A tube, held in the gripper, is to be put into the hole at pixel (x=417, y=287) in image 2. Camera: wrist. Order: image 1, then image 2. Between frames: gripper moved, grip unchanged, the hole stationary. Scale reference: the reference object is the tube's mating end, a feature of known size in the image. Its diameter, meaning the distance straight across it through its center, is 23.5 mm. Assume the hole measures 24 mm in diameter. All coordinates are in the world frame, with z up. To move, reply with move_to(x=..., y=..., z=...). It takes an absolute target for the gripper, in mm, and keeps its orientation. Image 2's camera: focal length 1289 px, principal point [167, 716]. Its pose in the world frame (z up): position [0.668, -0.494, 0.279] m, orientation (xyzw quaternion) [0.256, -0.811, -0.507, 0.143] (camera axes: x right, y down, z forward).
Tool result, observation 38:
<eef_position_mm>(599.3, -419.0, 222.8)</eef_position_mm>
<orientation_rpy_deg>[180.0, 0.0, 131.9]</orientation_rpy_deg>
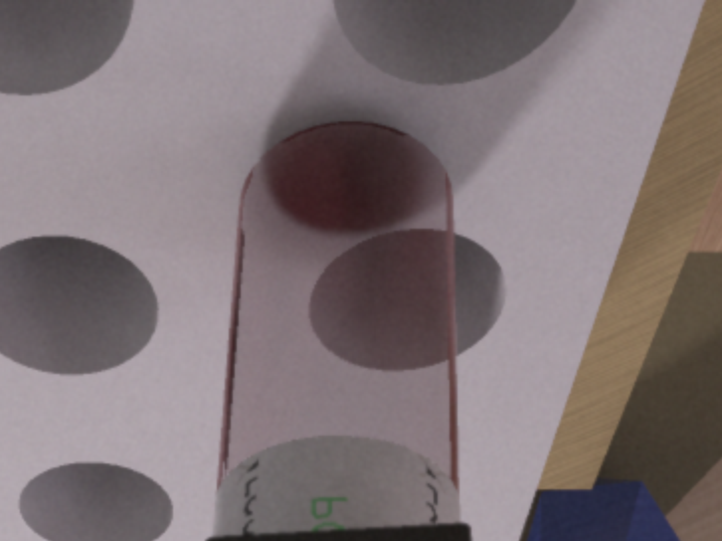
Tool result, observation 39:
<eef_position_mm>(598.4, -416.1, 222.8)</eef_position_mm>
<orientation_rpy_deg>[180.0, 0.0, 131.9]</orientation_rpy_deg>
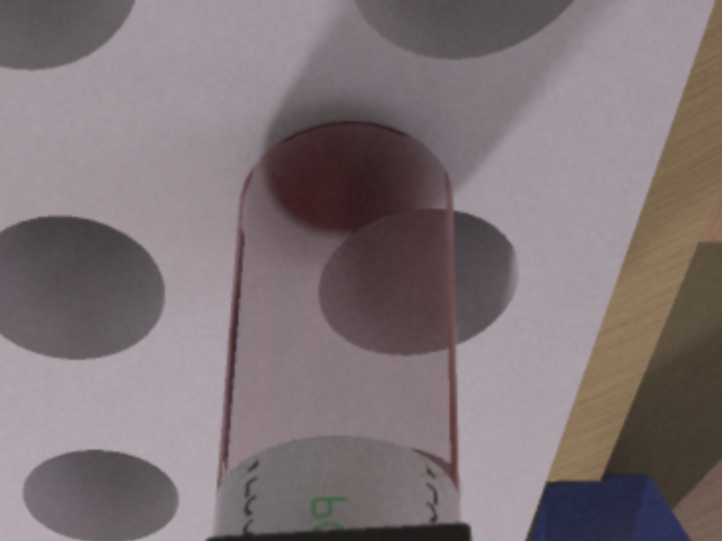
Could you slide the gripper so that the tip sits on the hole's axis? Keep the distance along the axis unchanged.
move_to(x=581.5, y=-410.2, z=222.8)
